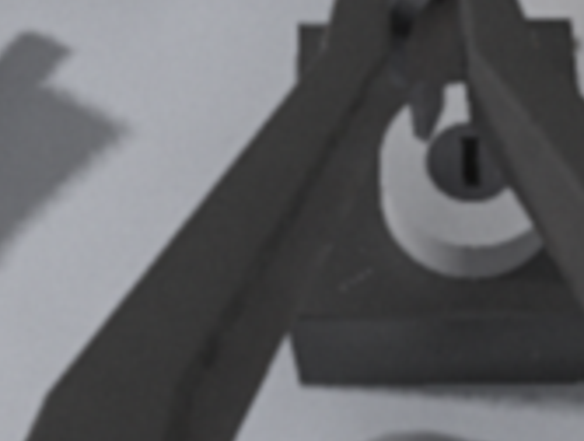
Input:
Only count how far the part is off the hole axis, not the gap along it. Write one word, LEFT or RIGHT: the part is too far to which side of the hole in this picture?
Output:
LEFT
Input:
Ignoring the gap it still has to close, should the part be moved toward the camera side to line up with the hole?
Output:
Yes
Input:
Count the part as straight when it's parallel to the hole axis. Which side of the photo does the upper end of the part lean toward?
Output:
The right.
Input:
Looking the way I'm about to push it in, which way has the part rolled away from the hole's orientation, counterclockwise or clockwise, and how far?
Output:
Clockwise, 32°.
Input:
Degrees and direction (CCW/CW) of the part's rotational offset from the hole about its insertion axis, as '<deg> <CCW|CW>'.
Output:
32 CW
